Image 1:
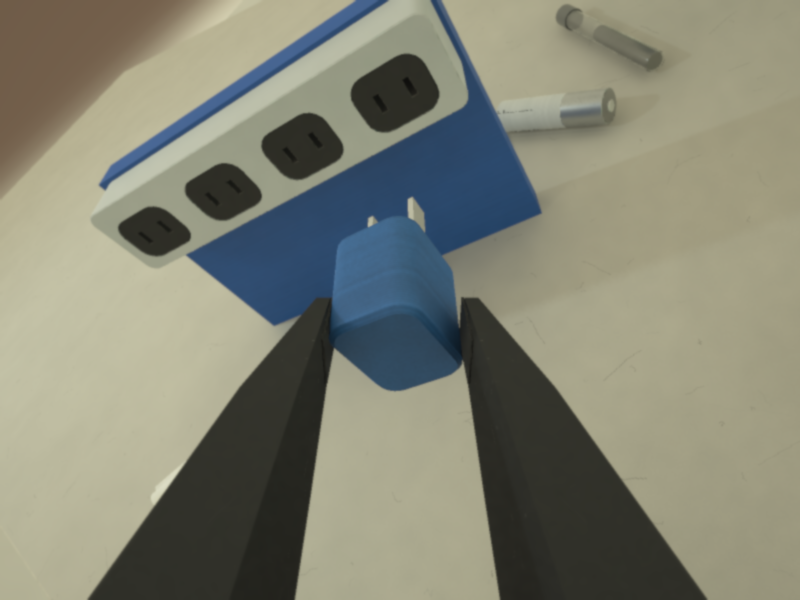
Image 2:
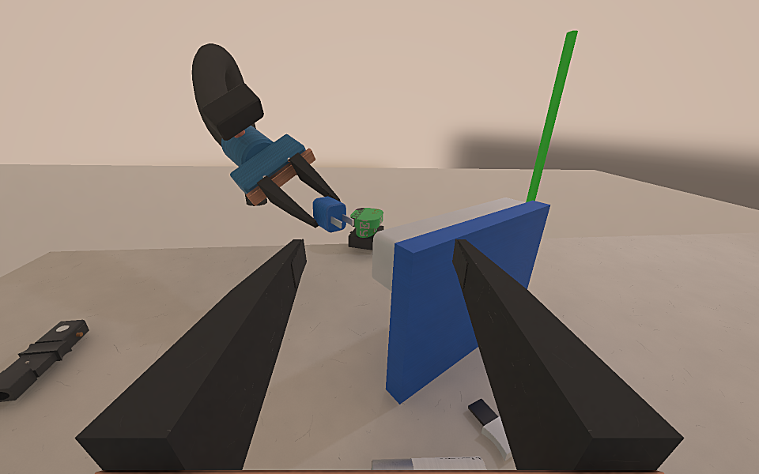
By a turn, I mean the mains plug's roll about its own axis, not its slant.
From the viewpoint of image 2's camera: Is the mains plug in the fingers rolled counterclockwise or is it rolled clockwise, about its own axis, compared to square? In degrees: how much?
31° clockwise
